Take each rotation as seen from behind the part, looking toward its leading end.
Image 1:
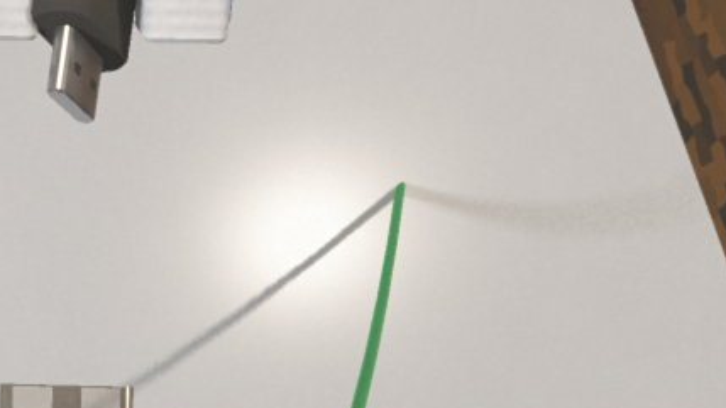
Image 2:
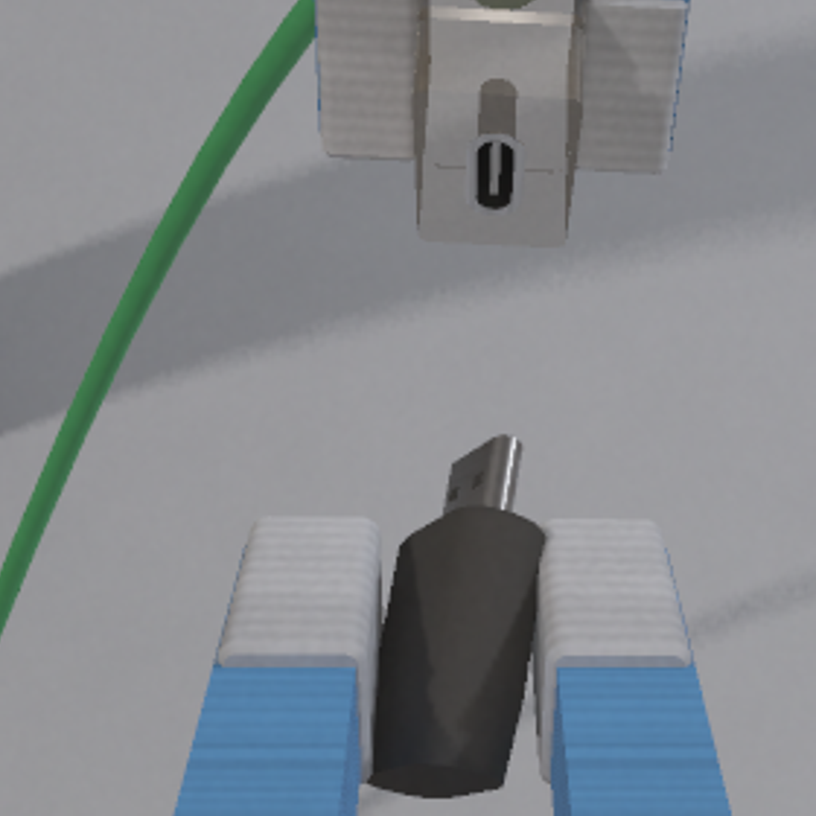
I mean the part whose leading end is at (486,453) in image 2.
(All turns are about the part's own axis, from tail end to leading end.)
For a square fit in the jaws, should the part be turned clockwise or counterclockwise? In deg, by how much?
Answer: Counterclockwise, 29°
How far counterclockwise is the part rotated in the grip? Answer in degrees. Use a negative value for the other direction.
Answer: -29
